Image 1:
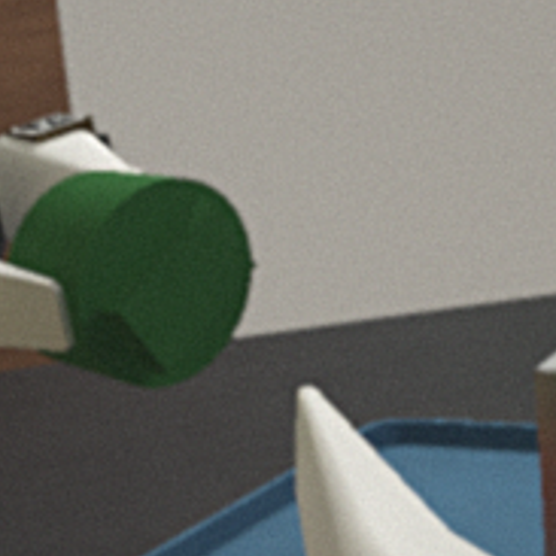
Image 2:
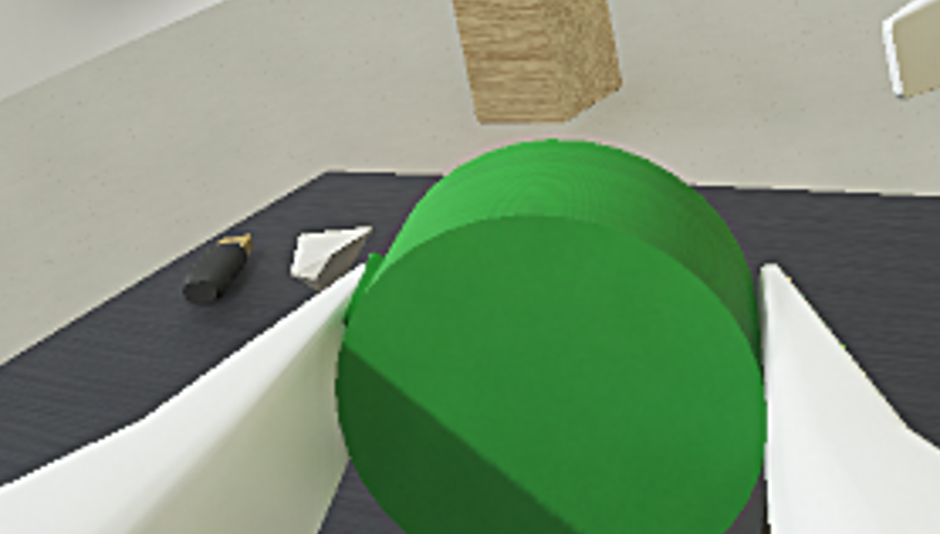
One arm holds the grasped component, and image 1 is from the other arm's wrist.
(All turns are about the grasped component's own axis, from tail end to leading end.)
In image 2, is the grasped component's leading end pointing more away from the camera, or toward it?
away

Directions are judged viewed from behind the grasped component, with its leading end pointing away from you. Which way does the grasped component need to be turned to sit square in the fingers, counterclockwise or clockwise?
counterclockwise
